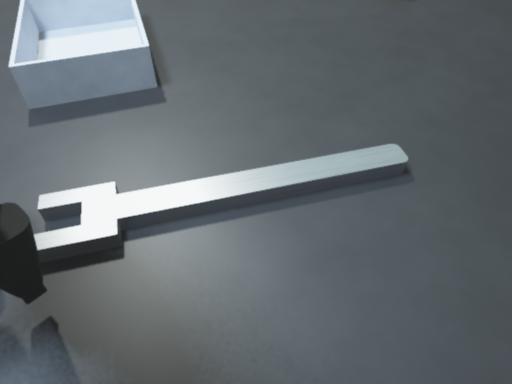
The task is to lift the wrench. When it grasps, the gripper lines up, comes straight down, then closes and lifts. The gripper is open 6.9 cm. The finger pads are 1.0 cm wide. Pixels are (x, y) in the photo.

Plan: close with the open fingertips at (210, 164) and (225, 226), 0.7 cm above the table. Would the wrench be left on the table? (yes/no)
no
